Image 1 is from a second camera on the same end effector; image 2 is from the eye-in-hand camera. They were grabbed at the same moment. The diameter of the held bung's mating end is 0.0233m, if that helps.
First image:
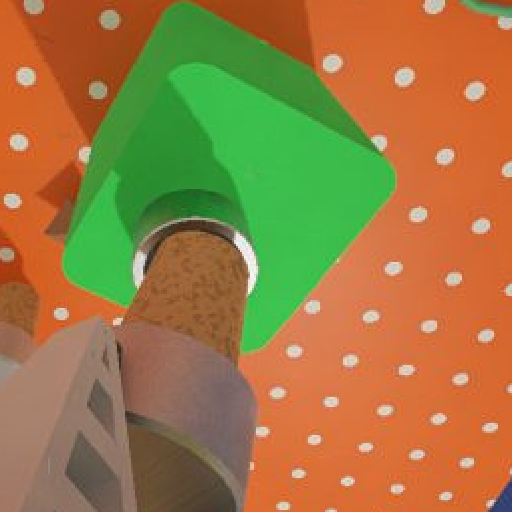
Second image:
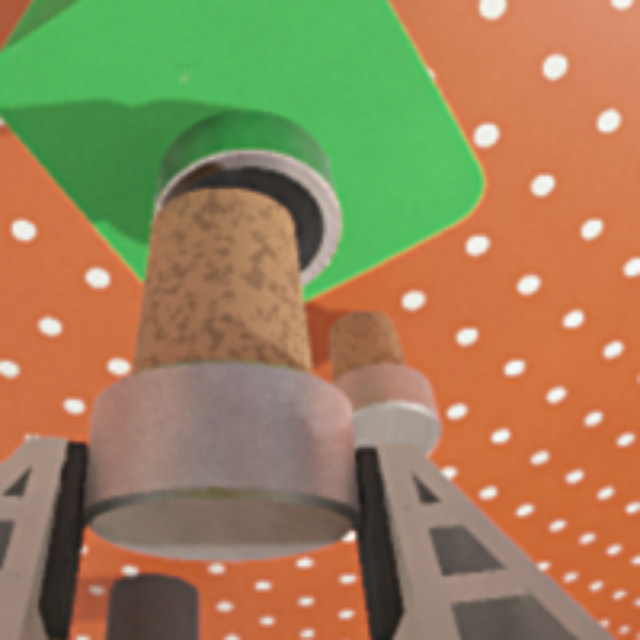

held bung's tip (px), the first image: [202, 267]
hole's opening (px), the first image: [194, 272]
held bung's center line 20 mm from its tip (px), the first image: [178, 343]
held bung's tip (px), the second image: [223, 232]
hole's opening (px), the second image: [247, 232]
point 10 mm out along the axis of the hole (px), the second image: [249, 273]
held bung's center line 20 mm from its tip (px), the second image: [222, 353]
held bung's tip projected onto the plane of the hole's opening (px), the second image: [222, 214]
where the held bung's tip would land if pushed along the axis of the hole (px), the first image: [200, 254]
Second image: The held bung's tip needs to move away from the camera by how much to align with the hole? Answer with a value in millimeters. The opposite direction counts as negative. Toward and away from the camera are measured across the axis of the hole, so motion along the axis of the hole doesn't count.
3.6
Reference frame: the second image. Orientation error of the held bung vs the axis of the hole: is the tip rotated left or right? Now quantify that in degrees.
1° right
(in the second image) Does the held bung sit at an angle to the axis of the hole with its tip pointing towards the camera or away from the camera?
towards
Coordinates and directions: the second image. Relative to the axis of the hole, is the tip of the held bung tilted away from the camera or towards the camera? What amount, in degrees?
18° towards
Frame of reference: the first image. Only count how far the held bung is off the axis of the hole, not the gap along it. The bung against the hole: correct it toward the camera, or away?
away
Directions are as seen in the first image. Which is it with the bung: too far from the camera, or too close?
Too close to the camera, 4.8 mm.
